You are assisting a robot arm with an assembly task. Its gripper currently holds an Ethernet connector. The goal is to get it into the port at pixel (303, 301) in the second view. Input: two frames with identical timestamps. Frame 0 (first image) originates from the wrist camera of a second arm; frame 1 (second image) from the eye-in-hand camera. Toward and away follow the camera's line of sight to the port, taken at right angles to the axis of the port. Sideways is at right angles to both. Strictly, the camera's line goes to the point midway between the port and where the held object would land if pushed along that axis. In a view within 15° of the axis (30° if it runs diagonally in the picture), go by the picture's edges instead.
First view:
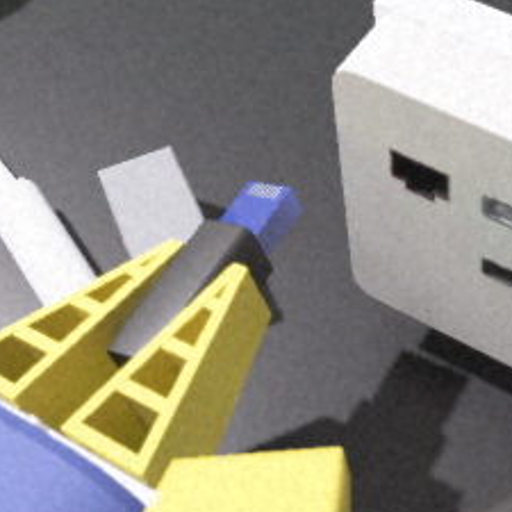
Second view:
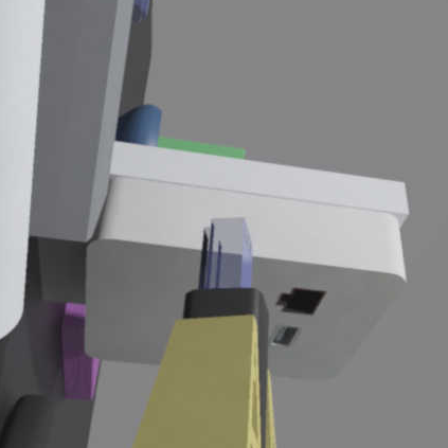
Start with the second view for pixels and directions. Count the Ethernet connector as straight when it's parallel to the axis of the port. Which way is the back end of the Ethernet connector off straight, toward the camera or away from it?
Away from the camera, by 4°.
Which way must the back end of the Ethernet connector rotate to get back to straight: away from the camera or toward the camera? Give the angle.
Toward the camera, 4°
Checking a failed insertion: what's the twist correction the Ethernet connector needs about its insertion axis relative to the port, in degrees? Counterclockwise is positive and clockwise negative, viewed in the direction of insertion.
-19°
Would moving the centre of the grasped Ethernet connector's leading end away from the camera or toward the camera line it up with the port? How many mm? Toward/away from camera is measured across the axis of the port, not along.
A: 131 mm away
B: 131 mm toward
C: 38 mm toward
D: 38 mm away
D
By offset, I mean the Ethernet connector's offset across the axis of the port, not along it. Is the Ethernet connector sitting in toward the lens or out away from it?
in
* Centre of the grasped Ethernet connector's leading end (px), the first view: (276, 194)
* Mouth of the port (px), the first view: (419, 175)
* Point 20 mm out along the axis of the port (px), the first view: (364, 247)
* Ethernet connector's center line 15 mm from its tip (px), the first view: (239, 244)
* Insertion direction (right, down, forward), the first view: [0.52, -0.70, 0.49]
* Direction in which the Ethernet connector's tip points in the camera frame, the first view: [0.46, -0.72, 0.51]
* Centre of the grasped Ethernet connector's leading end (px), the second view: (232, 231)
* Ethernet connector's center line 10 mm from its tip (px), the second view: (229, 277)
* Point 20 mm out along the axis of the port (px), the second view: (305, 382)
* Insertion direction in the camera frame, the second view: [0.02, -0.74, 0.67]
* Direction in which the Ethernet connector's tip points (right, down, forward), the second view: [0.02, -0.78, 0.62]
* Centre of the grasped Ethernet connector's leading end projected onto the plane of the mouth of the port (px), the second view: (233, 215)
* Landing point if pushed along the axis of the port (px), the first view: (286, 182)
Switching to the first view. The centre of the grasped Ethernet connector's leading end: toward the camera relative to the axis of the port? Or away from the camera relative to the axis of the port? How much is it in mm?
36 mm away
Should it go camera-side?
Yes.
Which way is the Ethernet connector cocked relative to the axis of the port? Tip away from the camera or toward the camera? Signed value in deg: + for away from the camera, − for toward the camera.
2
